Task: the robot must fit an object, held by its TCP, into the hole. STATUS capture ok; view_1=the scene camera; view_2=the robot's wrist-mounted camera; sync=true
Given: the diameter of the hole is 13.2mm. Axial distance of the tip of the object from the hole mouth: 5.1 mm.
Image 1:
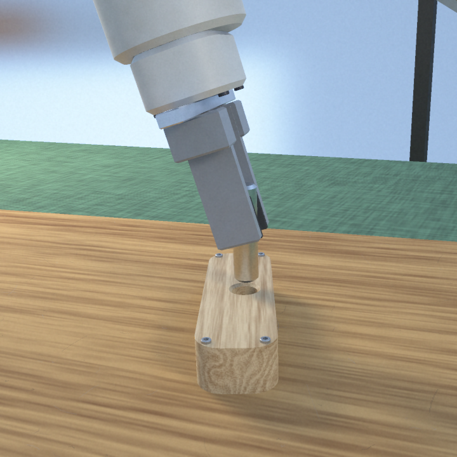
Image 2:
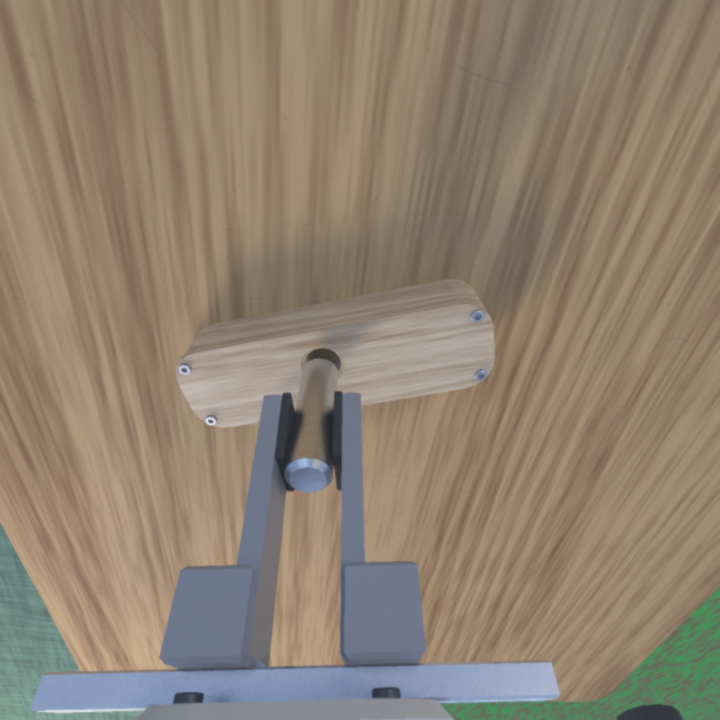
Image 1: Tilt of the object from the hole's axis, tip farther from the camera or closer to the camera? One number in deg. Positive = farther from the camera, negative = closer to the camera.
0
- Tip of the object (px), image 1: x=246, y=279
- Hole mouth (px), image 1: x=244, y=288
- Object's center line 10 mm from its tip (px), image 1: x=245, y=260
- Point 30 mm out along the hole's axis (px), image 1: x=242, y=232
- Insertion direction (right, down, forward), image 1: [0.04, 0.96, 0.29]
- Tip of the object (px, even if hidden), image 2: x=320, y=371
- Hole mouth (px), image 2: x=322, y=365
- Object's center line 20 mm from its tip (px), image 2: x=316, y=407
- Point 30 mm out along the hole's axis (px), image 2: x=316, y=420
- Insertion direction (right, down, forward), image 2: [-0.01, -0.54, 0.84]
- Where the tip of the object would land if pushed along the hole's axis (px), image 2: x=321, y=363
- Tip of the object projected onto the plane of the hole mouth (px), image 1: x=246, y=288
